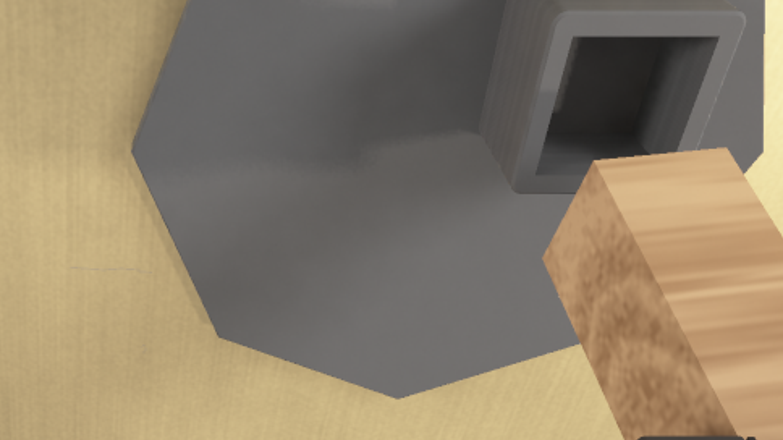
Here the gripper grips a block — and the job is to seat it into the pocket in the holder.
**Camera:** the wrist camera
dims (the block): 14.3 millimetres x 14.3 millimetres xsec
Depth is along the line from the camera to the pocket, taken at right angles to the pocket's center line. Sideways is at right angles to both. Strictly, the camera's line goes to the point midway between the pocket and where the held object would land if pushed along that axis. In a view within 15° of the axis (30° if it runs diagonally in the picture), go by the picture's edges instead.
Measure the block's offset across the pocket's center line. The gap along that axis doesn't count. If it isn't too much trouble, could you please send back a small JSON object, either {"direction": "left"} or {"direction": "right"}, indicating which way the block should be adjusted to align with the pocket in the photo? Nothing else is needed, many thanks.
{"direction": "right"}
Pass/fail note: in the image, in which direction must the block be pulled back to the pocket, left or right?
Right
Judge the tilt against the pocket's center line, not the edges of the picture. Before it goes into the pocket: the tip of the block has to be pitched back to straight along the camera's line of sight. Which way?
Away from the lens
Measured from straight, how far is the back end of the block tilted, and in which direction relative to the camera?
19°, away from the camera
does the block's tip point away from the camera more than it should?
no
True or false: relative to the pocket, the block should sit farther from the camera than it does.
False
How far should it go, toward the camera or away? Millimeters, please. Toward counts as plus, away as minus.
+4.7 mm
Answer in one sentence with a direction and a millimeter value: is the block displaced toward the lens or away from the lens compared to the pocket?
It is displaced 4.7 mm away from the lens.
